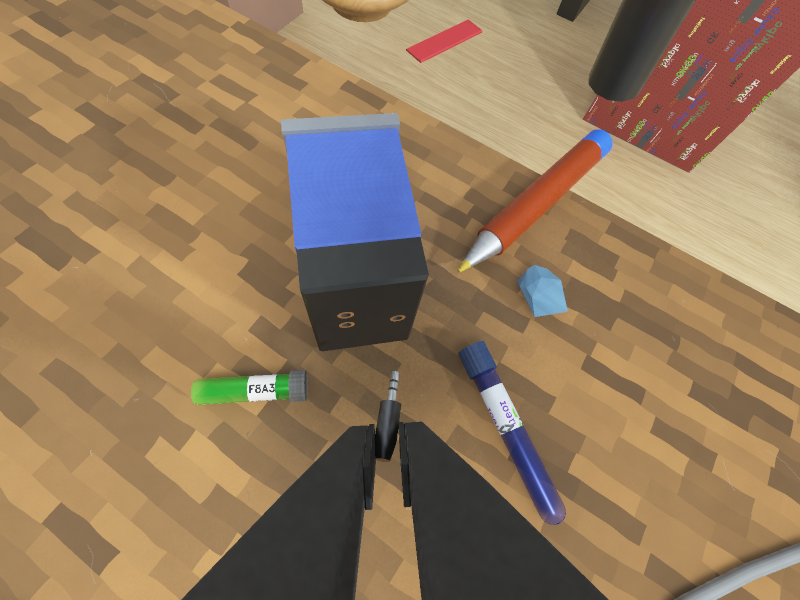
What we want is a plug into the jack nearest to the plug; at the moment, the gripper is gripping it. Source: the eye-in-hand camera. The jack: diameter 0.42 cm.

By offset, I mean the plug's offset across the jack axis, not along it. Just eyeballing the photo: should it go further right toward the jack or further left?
It should go further right.

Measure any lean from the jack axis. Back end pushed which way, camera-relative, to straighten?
Away from the camera.

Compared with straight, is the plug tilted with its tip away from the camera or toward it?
It's tilted with its tip away from the camera.

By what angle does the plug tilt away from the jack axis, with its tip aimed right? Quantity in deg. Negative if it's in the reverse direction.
16

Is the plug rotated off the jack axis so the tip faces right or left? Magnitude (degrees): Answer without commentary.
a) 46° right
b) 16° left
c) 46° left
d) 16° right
d

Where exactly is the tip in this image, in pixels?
(395, 371)

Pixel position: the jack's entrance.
(397, 318)

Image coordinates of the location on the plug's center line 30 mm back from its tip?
(385, 444)

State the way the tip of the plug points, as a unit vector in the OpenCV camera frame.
[0.13, -0.83, 0.54]

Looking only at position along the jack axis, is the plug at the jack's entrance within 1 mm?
no

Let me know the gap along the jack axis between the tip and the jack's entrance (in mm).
23.7 mm

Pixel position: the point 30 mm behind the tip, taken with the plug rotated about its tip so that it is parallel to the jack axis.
(407, 445)

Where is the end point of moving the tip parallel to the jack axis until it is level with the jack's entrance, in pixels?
(386, 319)
